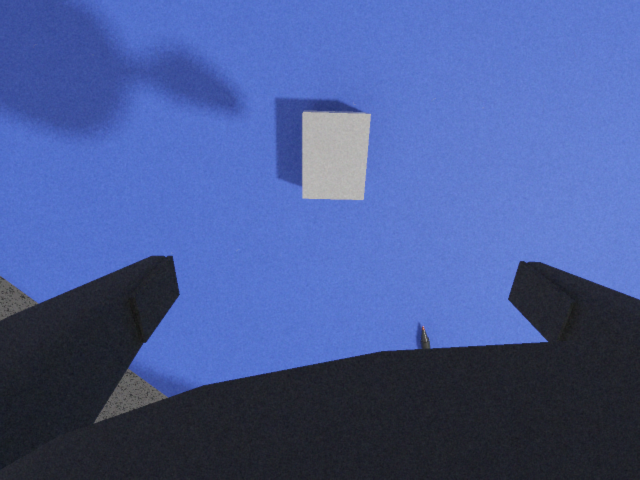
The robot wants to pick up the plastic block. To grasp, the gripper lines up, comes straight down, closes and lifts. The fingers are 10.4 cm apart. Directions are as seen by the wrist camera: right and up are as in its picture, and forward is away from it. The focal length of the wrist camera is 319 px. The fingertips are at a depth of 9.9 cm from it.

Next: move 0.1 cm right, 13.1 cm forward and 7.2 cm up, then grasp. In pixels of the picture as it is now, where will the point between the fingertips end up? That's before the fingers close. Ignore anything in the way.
(333, 155)

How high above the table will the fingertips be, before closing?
2.6 cm

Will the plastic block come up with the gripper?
Yes
